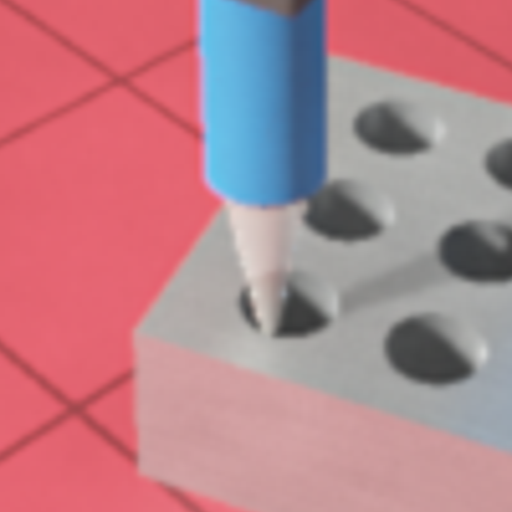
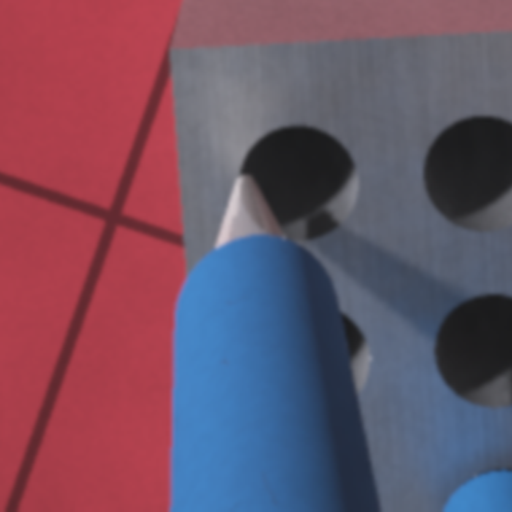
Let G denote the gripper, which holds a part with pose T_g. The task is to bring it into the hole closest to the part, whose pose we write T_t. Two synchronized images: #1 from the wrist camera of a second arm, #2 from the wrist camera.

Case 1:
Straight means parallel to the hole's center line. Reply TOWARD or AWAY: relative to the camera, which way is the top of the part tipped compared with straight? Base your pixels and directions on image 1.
AWAY

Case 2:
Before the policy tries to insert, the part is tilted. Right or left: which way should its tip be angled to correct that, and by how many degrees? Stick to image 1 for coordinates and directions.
Left, 2 degrees

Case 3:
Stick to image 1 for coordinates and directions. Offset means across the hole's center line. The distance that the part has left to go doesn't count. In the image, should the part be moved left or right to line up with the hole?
Right

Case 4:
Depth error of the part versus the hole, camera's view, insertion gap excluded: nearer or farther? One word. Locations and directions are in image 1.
nearer
